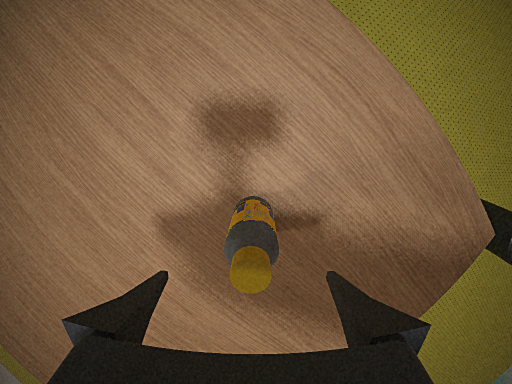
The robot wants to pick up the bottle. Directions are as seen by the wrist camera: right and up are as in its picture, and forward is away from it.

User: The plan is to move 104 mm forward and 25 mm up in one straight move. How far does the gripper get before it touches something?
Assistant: About 86 mm

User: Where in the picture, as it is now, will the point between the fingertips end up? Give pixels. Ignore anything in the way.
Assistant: (250, 217)

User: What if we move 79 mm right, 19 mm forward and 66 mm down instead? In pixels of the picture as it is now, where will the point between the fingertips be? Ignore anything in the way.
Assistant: (351, 343)
